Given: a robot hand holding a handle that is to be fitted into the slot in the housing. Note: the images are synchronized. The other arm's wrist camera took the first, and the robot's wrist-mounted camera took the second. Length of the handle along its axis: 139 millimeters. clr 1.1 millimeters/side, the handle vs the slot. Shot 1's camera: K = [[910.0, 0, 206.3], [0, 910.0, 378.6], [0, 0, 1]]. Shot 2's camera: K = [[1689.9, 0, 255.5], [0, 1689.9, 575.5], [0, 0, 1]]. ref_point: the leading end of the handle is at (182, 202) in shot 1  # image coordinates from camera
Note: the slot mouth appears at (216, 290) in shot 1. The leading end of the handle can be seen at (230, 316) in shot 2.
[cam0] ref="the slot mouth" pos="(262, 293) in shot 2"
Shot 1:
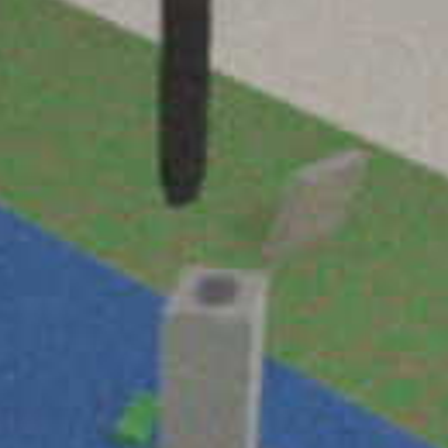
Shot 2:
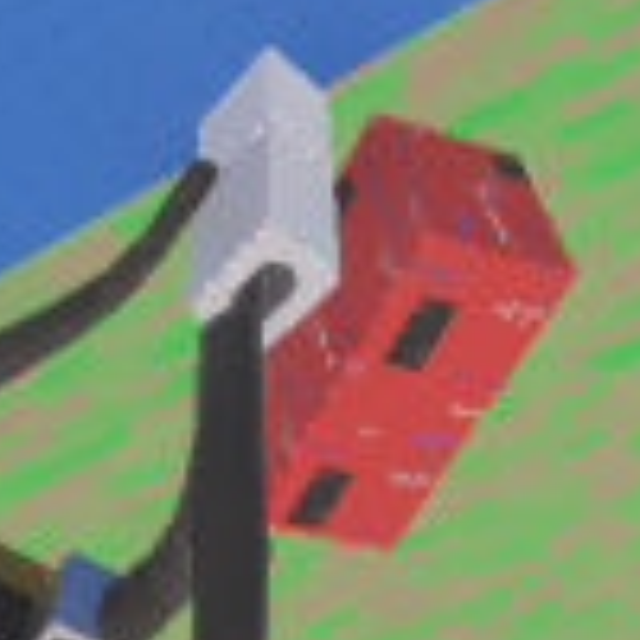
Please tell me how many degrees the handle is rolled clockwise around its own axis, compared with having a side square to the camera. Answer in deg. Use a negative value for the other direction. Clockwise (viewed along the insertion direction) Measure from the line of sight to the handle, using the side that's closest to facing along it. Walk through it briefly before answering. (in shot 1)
Across its leading end, its midline runs from (174, 201) to (189, 204)
Square to the camera, that would run from (173, 202) to (191, 203)
So it's rolled about 31° clockwise
So: 31
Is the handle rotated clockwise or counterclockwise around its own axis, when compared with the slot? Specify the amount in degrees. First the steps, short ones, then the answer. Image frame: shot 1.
Across its leading end, its midline runs from (174, 201) to (189, 204)
Matched to the slot, that would run from (173, 202) to (191, 203)
So it's rolled about 21° clockwise
So: Clockwise, 21°
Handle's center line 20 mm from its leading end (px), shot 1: (185, 58)
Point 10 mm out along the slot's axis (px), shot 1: (219, 227)
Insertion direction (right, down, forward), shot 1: [-0.03, 0.88, 0.48]
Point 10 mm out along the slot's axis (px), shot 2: (262, 327)
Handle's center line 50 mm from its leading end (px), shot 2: (230, 524)
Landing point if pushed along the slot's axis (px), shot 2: (231, 271)
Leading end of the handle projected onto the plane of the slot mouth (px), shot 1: (180, 287)
